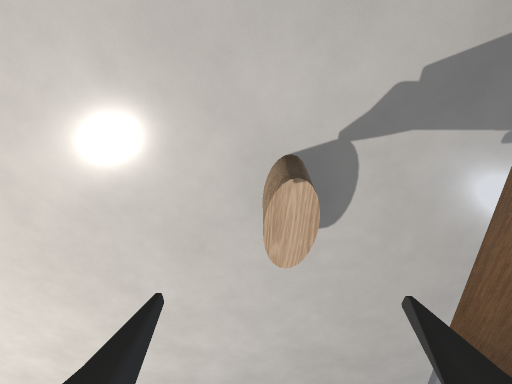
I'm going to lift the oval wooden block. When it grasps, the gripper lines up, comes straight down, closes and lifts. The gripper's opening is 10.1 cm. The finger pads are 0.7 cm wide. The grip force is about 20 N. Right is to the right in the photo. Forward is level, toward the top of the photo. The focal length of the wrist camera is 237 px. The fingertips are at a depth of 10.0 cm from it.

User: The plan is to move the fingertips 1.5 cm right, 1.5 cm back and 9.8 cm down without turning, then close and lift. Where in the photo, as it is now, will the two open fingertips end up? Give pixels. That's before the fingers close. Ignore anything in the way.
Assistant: (227, 202) and (352, 203)

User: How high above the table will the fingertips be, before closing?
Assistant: 1.5 cm

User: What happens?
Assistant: It's held firmly, and lifts cleanly.

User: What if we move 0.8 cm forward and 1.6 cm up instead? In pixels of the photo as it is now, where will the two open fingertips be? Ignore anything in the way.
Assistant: (142, 323) and (435, 327)

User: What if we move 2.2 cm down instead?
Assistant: (178, 258) and (380, 260)

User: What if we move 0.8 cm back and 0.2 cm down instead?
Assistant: (168, 303) and (394, 306)

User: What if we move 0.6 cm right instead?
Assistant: (176, 297) and (416, 300)
